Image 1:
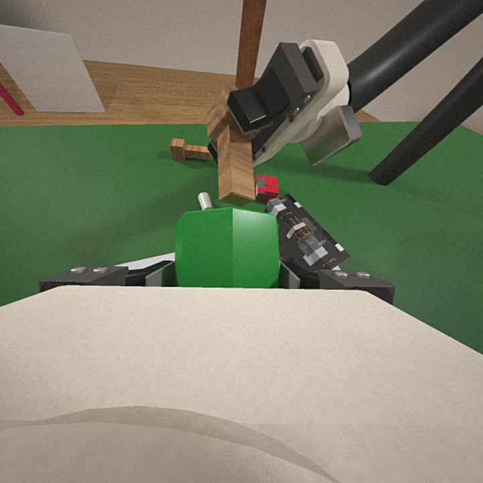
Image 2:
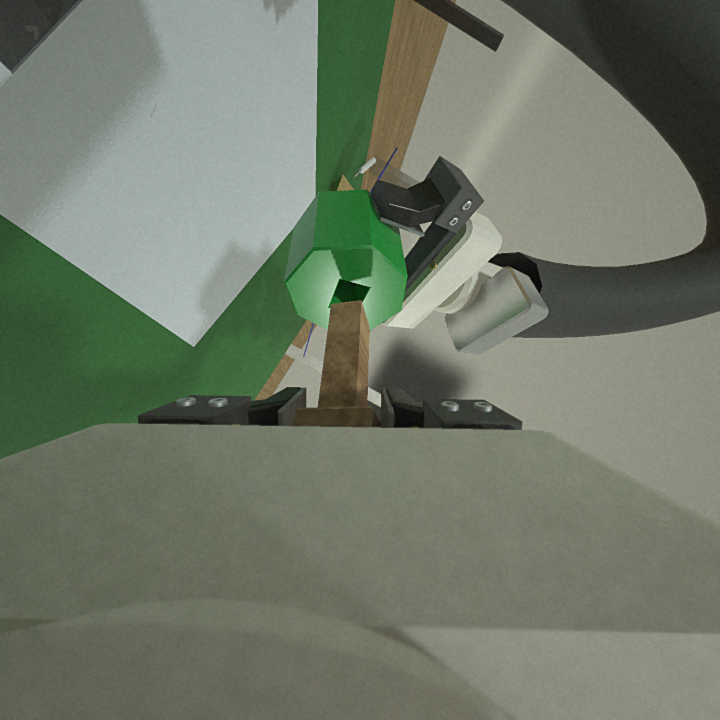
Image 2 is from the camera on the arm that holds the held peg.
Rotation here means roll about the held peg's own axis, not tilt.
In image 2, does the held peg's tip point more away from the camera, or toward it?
Away

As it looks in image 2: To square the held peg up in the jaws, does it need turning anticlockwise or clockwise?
Clockwise

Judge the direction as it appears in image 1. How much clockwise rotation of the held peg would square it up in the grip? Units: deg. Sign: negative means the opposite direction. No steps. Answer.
-12.8

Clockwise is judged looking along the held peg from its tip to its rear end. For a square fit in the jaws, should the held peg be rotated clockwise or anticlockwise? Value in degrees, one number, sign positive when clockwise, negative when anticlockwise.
-12.8

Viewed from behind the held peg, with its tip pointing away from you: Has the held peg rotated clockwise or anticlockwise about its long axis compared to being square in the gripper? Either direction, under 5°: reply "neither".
Anticlockwise
